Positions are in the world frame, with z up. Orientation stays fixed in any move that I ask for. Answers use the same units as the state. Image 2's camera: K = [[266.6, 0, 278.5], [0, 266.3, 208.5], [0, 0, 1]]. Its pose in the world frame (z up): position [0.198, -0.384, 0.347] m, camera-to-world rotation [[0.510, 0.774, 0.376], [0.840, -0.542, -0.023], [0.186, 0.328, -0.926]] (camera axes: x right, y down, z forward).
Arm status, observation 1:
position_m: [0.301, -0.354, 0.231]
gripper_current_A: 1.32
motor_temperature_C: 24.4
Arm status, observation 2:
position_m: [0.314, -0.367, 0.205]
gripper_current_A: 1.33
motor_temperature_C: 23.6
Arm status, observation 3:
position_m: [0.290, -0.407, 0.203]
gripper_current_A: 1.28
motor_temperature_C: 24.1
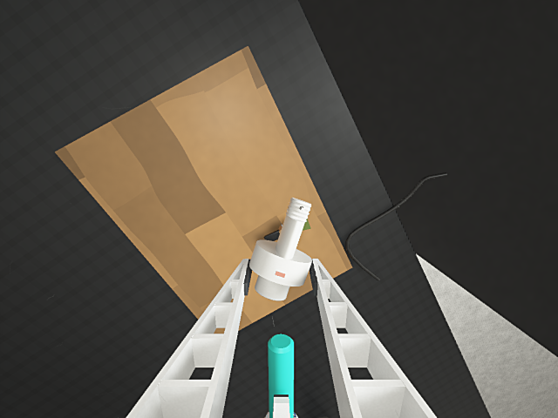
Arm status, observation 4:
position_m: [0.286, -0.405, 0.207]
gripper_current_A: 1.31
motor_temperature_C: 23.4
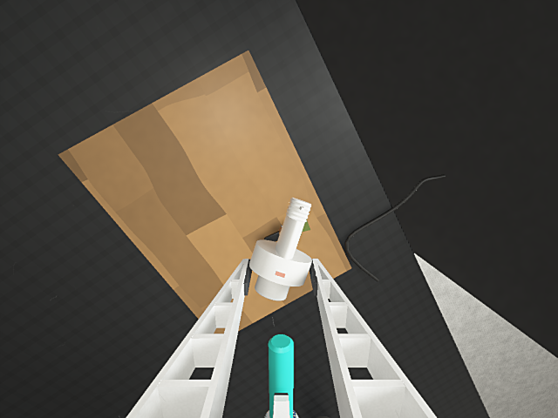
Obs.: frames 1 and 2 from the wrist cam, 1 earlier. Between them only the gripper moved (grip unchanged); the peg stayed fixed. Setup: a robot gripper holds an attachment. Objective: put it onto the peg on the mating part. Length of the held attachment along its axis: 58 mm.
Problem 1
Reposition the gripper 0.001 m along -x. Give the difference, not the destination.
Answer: [-0.001, 0.000, 0.000]
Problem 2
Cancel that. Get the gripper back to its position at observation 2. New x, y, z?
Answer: [0.314, -0.367, 0.205]
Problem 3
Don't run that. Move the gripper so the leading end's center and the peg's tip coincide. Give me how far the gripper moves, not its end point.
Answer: [0.019, -0.008, 0.018]
